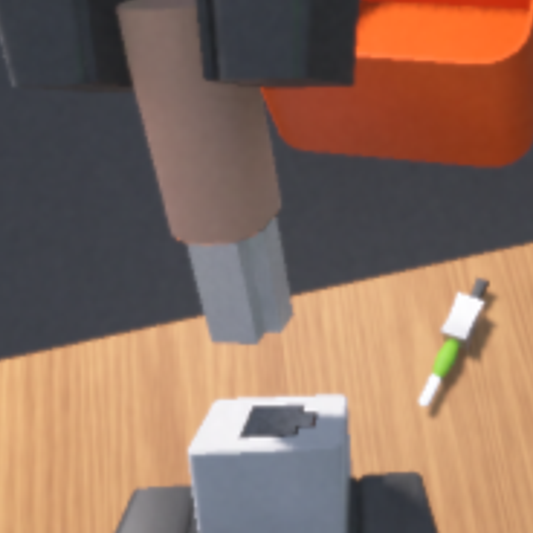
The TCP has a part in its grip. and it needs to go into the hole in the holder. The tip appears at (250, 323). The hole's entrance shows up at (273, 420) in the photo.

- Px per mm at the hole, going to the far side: 2.4
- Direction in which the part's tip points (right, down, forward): [0.06, 0.83, 0.56]
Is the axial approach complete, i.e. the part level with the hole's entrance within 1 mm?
No
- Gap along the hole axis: 14.6 mm
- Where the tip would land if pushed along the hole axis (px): (260, 421)
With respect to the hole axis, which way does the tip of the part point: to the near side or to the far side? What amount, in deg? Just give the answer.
Far side, 14°
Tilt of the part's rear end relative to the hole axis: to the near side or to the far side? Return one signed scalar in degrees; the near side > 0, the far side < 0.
+14
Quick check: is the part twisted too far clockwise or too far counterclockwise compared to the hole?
clockwise
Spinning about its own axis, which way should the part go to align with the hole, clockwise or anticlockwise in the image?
It should go anticlockwise.
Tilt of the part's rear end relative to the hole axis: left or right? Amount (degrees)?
Left, 6°
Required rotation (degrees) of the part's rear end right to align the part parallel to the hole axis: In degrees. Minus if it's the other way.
+6
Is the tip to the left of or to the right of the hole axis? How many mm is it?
Left, 1.9 mm
